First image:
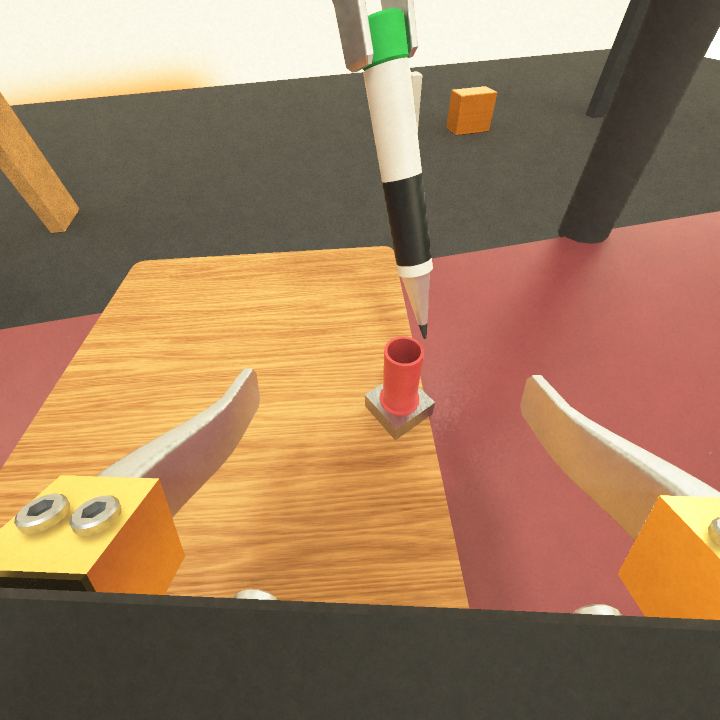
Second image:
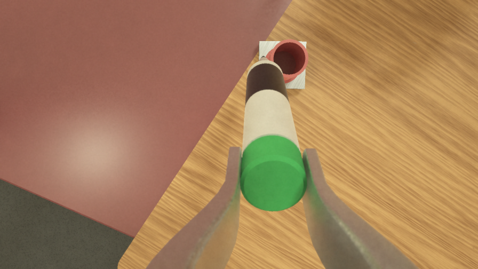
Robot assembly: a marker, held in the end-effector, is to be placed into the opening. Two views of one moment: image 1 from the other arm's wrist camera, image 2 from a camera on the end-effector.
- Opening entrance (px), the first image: (404, 350)
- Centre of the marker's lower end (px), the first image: (424, 338)
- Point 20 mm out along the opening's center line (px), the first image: (406, 322)
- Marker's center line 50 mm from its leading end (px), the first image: (411, 245)
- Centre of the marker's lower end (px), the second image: (263, 57)
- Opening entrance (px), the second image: (289, 58)
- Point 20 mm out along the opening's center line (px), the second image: (293, 54)
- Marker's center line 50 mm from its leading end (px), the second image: (265, 86)
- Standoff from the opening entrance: 0.4 mm
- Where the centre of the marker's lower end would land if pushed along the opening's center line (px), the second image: (263, 57)
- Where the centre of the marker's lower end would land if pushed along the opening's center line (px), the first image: (424, 338)

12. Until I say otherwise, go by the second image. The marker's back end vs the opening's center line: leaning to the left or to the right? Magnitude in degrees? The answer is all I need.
Left, 1°

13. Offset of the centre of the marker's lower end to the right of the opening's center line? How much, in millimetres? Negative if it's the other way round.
-14.3

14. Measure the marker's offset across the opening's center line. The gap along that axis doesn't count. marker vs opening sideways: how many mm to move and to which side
14.3 mm, right

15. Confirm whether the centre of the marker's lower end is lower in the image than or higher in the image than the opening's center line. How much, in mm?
Higher, 0.6 mm

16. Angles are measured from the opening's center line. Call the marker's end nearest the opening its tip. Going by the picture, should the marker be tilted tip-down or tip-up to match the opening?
tip-down

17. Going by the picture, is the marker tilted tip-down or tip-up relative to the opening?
tip-up

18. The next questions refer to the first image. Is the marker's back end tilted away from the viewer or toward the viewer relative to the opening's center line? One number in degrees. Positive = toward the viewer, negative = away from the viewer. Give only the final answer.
-14
